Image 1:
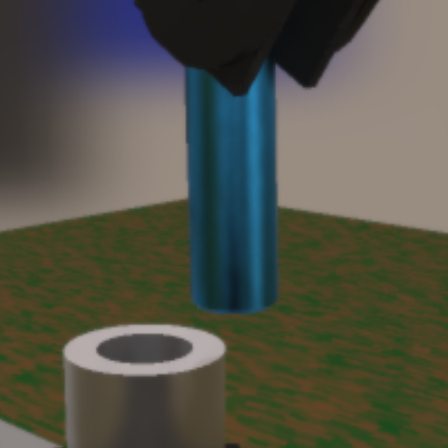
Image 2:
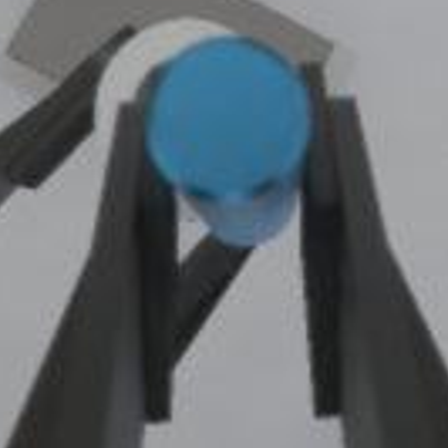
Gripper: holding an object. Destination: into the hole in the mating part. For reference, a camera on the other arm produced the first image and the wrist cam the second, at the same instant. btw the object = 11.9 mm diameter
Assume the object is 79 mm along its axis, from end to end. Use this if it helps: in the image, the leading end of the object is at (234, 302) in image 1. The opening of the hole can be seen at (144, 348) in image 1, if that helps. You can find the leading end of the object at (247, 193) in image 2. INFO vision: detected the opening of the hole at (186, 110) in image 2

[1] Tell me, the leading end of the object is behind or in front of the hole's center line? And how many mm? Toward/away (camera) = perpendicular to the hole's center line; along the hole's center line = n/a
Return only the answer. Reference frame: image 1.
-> 1.6 mm in front
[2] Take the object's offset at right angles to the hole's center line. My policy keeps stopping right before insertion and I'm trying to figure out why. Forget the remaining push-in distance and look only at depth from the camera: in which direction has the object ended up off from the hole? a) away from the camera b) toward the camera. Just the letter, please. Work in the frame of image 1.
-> b
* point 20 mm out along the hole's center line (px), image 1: (142, 205)
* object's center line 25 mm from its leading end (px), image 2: (242, 176)
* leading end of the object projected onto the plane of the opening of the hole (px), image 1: (234, 350)
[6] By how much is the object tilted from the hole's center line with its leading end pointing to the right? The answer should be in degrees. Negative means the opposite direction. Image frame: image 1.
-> 1
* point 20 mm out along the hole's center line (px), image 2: (181, 90)
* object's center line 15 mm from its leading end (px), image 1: (232, 193)
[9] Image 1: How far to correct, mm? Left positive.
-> 12.4 mm
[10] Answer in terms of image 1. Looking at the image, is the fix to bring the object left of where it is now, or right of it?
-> The fix is to bring it left.
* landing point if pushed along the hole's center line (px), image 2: (246, 196)
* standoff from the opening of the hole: 6.8 mm
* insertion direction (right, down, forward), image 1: [0.01, 0.98, 0.18]
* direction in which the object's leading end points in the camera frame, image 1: [0.03, 0.98, 0.19]
